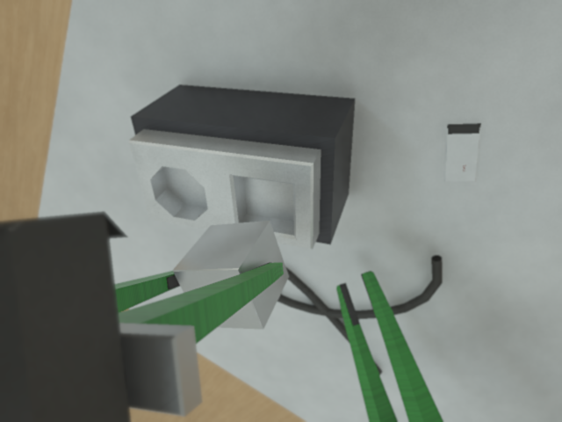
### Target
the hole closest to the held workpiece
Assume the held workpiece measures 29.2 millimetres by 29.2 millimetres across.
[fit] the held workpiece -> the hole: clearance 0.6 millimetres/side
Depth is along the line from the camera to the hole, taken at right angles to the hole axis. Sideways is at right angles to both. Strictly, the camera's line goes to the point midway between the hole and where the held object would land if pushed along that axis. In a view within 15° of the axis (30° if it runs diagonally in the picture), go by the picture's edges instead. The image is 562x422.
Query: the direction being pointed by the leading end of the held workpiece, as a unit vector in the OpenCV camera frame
[0.32, -0.51, 0.80]

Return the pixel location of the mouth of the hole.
(263, 207)

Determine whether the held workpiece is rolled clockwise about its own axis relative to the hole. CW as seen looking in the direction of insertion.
no

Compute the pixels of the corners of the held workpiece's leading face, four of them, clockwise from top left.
(212, 225), (269, 220), (288, 275), (233, 276)

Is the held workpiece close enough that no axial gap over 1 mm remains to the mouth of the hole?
no

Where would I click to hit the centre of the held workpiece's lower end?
(250, 250)

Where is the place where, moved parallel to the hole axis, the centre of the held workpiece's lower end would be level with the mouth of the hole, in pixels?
(271, 213)

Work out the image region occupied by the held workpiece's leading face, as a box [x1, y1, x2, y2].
[212, 220, 288, 276]

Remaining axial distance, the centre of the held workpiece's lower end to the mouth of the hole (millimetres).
28.9 mm

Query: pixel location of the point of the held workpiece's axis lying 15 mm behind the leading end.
(236, 271)

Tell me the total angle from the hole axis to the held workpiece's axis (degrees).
3°
